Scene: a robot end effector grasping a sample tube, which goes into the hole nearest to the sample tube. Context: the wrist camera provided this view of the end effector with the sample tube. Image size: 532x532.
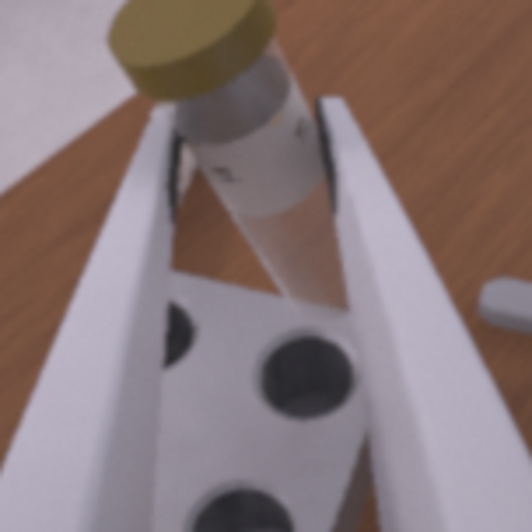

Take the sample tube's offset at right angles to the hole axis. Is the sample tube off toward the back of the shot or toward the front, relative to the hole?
Toward the back
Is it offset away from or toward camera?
Away
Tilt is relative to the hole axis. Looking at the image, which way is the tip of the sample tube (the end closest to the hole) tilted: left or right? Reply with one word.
right
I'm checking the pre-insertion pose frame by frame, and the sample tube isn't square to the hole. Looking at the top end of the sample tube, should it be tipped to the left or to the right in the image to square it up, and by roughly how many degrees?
To the right, about 13°
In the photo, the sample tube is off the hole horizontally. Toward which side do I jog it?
The left side
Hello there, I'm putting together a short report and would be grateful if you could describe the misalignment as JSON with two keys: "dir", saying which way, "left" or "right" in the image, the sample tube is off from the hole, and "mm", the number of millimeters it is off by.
{"dir": "right", "mm": 10.8}
